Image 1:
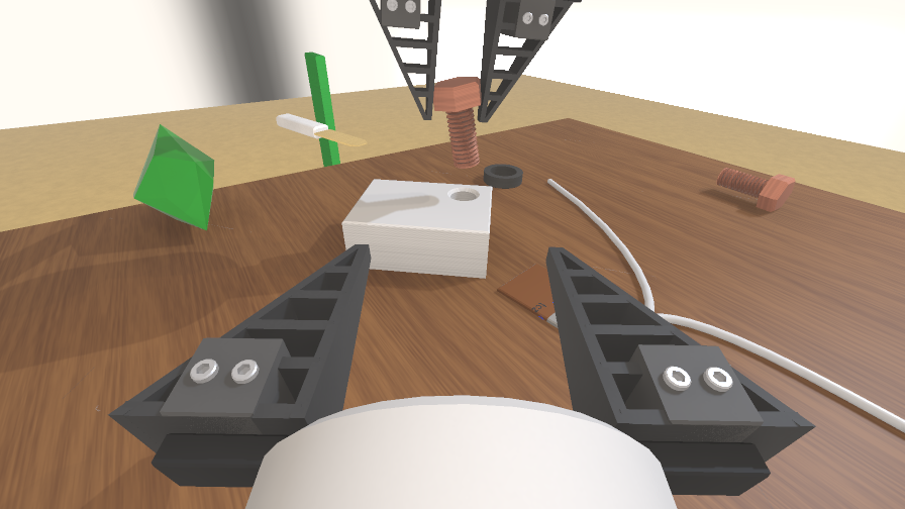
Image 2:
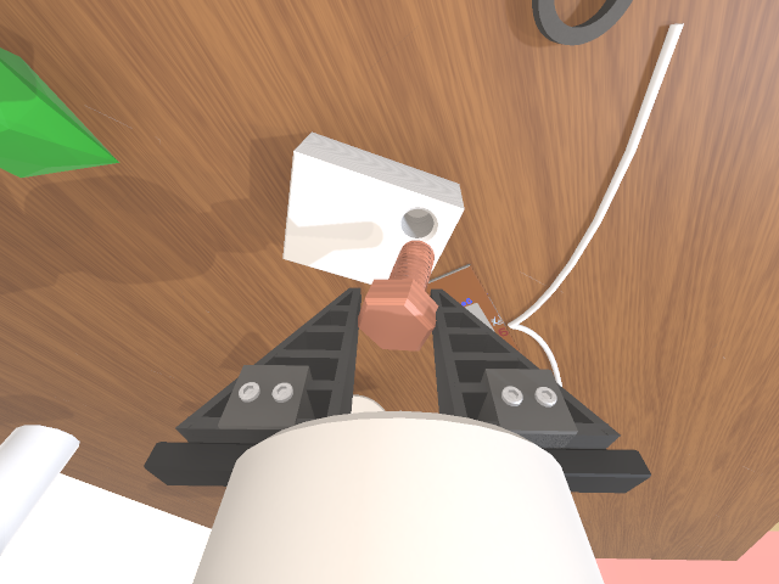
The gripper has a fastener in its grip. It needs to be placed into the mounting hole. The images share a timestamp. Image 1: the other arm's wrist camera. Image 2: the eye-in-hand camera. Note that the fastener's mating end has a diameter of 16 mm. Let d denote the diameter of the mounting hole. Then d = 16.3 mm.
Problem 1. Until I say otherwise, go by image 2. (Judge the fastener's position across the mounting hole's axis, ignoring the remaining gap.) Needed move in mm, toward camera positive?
2.5 mm

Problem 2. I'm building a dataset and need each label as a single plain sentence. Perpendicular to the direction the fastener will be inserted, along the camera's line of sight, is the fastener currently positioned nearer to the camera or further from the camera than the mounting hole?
It is positioned further from the camera.

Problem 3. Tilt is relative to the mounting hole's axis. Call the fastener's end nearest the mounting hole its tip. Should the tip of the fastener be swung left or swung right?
It should be swung left.
